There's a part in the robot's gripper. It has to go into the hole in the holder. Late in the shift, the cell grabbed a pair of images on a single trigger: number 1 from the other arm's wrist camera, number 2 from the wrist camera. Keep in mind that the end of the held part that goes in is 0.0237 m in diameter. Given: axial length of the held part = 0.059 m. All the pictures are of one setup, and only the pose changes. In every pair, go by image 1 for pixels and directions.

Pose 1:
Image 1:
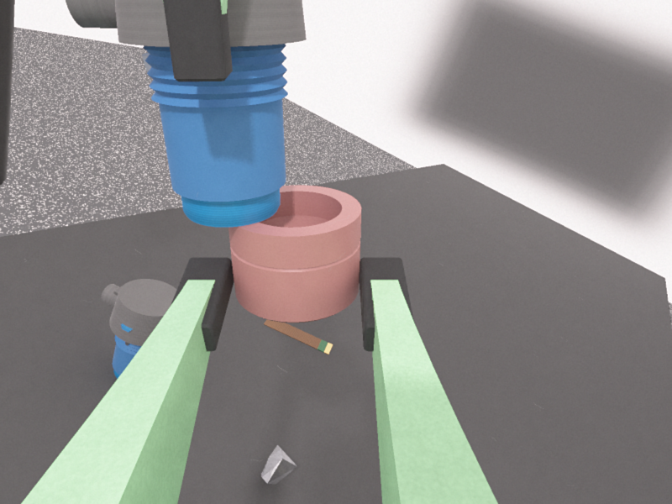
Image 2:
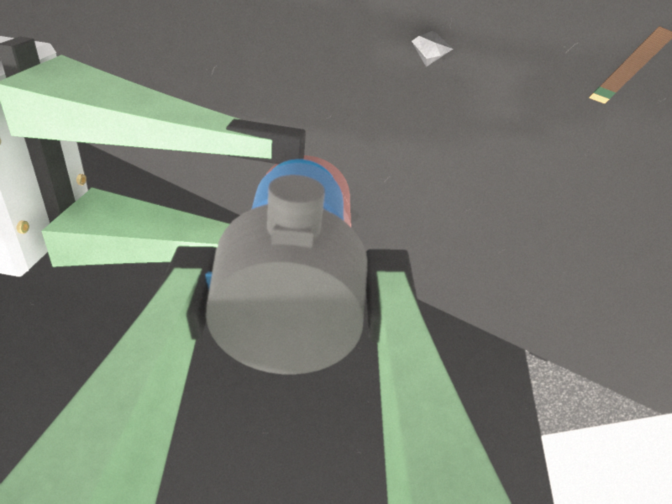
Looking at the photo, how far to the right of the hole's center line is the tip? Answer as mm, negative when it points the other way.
-15.3

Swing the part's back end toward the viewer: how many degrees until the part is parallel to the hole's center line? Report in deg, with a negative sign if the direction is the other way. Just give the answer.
0

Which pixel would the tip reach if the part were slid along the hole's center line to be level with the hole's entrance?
[233, 209]

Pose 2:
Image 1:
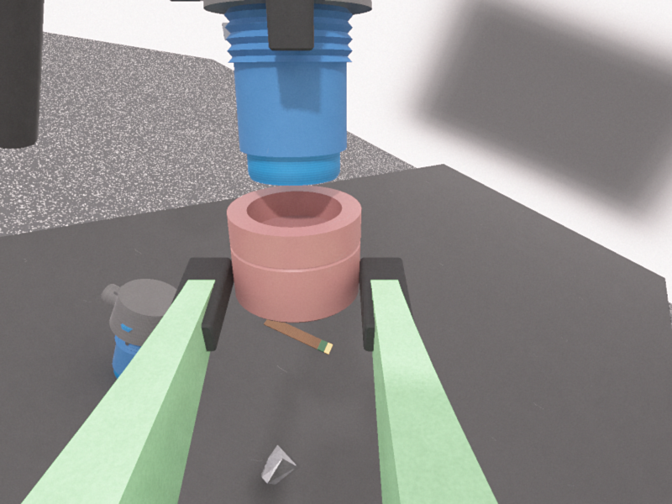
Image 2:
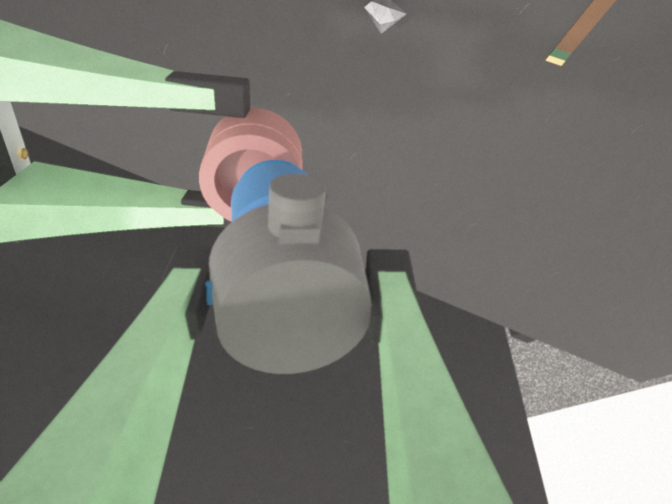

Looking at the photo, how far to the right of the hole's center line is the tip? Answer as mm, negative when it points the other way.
0.3

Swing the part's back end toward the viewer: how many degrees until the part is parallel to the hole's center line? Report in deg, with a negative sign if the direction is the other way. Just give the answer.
7

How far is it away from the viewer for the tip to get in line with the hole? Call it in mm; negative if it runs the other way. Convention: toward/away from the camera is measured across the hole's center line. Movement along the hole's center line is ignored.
-7.5

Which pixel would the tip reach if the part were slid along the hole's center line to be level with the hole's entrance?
[295, 196]
